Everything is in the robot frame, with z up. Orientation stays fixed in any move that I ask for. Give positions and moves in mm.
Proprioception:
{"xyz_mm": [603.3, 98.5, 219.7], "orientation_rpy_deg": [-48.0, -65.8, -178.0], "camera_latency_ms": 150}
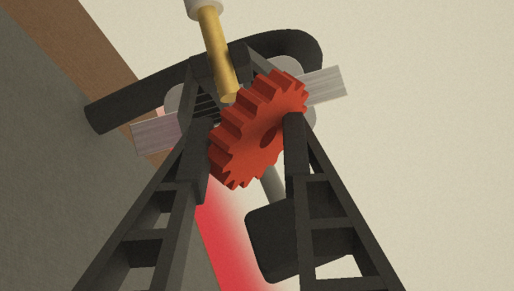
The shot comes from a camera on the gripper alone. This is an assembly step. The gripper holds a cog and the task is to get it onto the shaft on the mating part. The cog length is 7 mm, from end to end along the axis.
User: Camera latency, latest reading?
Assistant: 150 ms
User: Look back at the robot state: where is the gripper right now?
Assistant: [603.3, 98.5, 219.7]
